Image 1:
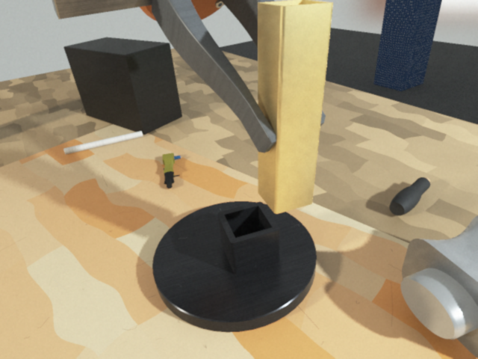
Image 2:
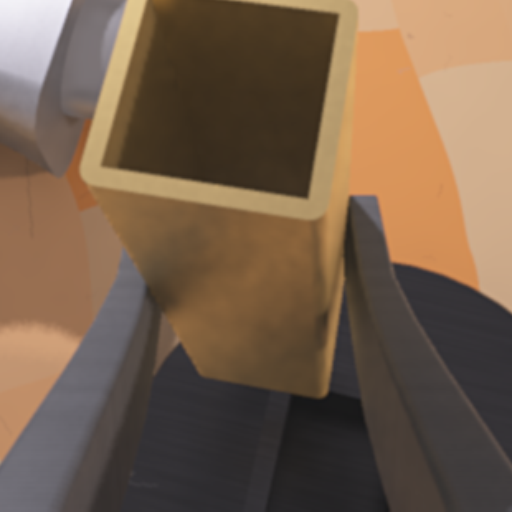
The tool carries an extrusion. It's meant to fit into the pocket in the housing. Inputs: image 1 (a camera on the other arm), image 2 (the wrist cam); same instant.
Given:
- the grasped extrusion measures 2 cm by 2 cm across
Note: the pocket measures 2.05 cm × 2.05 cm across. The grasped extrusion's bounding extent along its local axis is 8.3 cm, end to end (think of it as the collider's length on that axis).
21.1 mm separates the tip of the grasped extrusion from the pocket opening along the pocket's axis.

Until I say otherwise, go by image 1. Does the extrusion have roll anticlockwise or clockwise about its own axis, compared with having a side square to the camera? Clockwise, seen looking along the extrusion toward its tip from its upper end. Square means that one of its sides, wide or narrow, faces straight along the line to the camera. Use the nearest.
Anticlockwise

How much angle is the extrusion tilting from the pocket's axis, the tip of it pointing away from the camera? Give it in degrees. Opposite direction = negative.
-1

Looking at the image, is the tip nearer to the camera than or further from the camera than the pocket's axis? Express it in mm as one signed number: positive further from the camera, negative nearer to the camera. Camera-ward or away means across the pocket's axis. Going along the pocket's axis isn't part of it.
-8.6

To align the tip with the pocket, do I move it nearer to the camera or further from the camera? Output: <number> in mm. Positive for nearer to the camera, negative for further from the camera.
-8.6

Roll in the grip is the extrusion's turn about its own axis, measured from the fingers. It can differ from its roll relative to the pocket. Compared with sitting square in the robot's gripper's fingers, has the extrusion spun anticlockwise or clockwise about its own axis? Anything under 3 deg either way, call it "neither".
Clockwise

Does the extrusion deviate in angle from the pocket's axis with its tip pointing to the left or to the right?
Left

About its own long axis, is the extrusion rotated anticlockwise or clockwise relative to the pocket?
Anticlockwise

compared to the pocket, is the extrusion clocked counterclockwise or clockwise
counterclockwise
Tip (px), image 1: [284, 197]
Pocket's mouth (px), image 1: [247, 220]
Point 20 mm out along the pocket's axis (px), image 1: [245, 190]
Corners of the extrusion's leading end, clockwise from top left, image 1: [256, 191], [292, 182], [313, 203], [275, 214]
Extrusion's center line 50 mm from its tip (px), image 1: [289, 95]
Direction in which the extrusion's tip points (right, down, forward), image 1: [0.03, 0.85, 0.53]
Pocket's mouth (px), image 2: [340, 460]
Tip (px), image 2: [272, 320]
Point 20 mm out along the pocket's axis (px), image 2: [347, 446]
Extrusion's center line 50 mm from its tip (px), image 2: [250, 217]
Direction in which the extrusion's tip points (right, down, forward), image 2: [0.06, 0.49, 0.87]
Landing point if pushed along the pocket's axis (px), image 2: [272, 347]
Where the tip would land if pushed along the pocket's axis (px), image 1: [284, 230]
